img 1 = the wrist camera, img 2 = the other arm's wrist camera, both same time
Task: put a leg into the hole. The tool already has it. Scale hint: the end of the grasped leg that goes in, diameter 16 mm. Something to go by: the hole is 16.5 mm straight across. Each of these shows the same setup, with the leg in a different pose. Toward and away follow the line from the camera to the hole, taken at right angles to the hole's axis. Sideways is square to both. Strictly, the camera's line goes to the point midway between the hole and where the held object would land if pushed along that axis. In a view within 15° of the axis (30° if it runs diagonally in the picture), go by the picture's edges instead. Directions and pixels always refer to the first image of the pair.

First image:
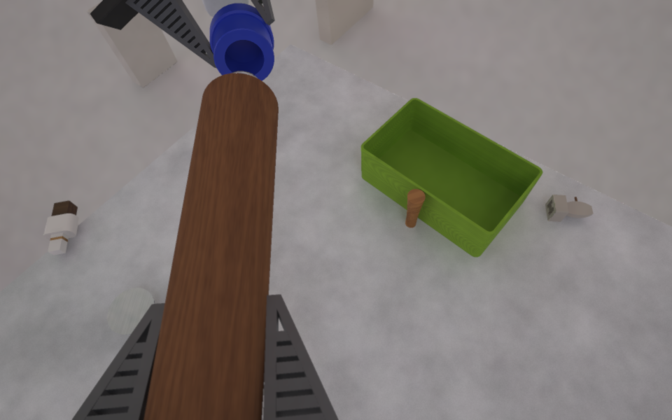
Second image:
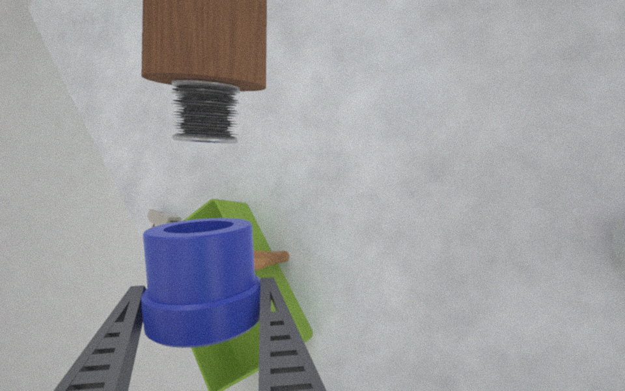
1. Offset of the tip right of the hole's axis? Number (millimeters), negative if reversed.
-2.1

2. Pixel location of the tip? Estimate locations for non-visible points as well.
[243, 88]

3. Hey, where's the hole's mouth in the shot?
[244, 59]

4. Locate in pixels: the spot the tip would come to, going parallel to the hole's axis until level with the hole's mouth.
[240, 63]

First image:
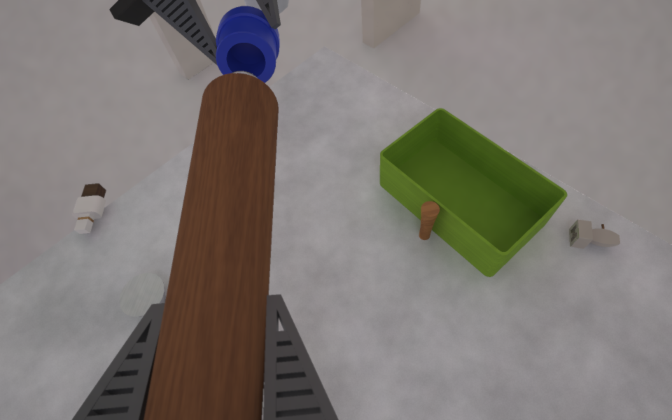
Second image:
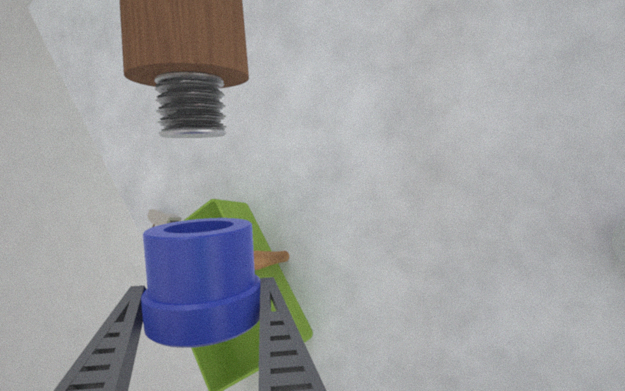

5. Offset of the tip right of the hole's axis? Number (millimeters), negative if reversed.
0.1

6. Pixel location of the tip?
[243, 88]

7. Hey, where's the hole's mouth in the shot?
[246, 61]

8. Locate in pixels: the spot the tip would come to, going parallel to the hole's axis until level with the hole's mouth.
[246, 61]

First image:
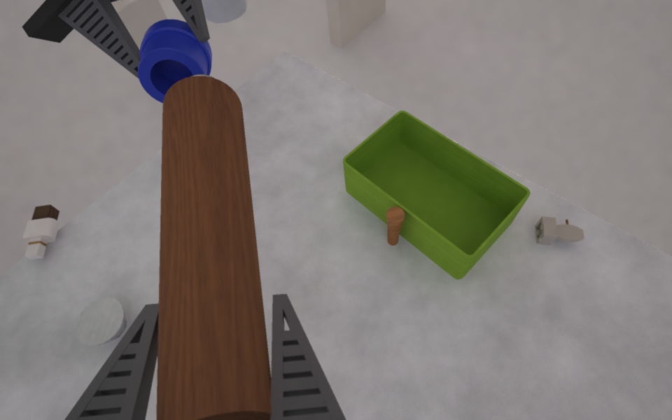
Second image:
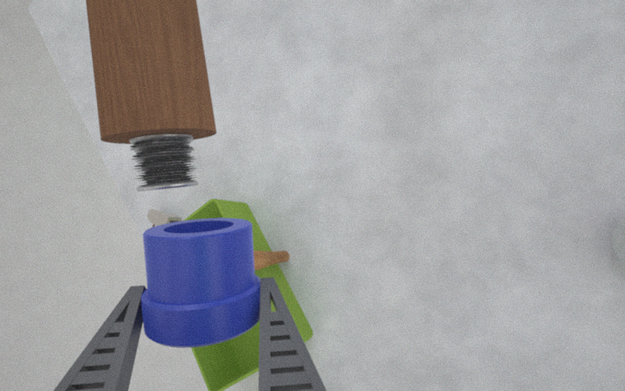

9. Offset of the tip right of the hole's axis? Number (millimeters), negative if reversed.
11.6

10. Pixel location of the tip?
[203, 91]

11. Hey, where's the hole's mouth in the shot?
[172, 79]

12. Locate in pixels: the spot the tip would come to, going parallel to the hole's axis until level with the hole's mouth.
[204, 80]

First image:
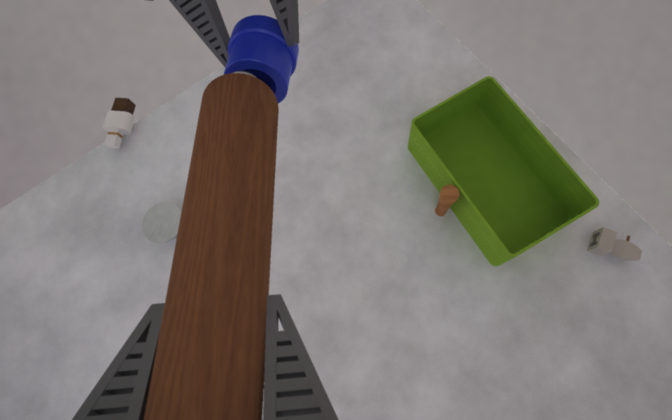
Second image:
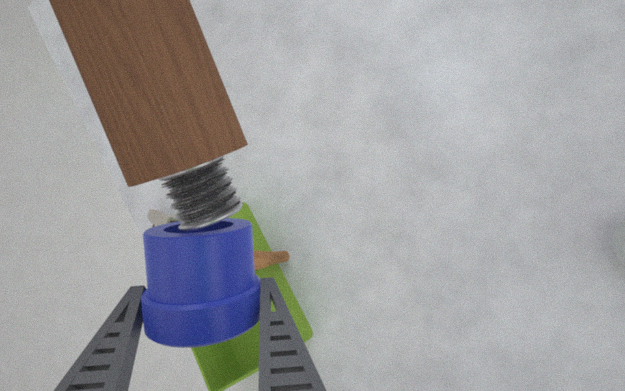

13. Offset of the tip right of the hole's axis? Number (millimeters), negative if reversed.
-4.3

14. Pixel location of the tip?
[243, 88]

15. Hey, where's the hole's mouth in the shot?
[255, 85]

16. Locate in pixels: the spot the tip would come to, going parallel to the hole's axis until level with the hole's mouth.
[244, 84]

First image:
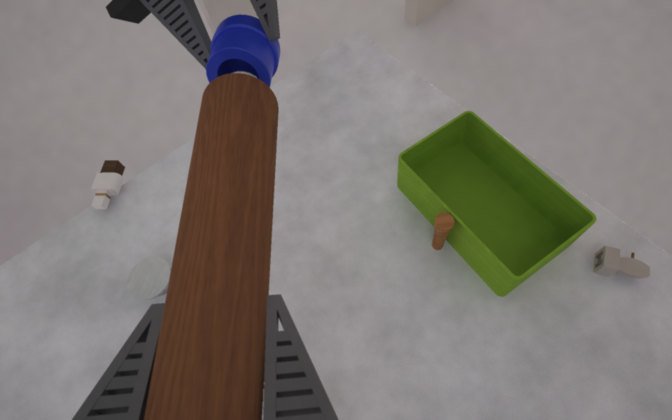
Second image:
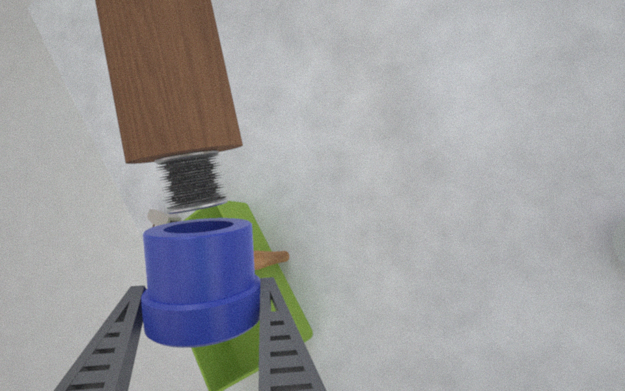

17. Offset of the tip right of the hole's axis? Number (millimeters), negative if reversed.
2.8

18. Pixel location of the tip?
[243, 88]

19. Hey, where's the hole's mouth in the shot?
[238, 77]

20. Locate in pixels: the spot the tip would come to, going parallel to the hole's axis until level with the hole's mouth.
[244, 82]

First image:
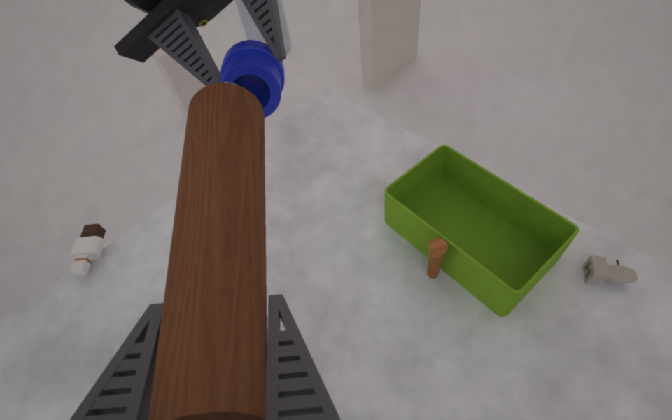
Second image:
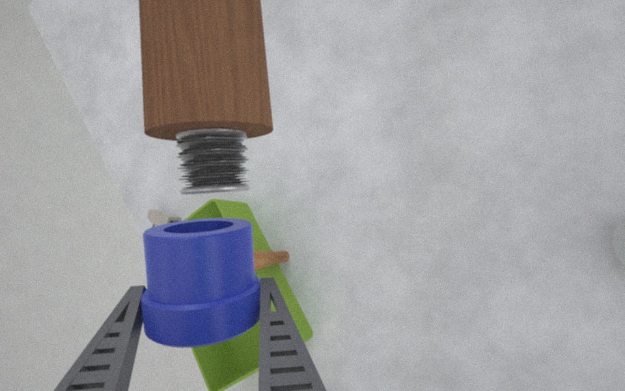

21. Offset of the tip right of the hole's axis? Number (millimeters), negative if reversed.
-8.4

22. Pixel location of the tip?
[228, 99]

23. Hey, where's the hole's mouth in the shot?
[250, 93]

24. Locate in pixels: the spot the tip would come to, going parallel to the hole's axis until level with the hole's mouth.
[230, 89]
